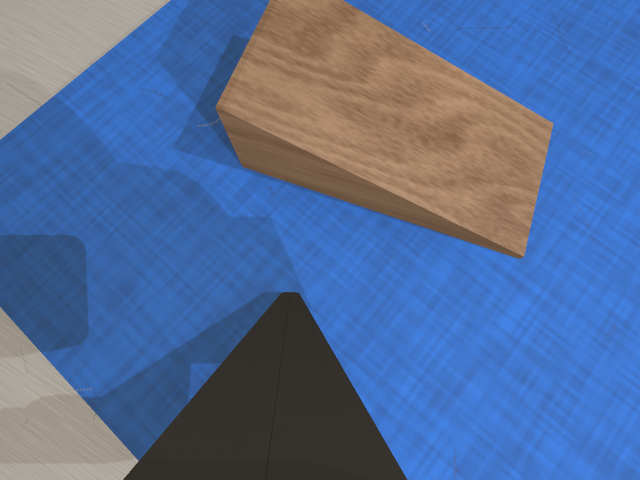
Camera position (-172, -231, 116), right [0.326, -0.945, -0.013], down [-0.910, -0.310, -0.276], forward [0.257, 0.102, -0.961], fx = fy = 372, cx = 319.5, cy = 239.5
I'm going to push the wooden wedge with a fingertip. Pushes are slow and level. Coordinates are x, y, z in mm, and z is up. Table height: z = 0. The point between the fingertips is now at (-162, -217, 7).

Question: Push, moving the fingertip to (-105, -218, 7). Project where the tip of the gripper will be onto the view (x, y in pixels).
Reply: (355, 135)

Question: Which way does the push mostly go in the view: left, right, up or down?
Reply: up

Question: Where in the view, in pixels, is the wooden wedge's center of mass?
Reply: (363, 116)

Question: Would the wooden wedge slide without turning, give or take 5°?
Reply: Yes.
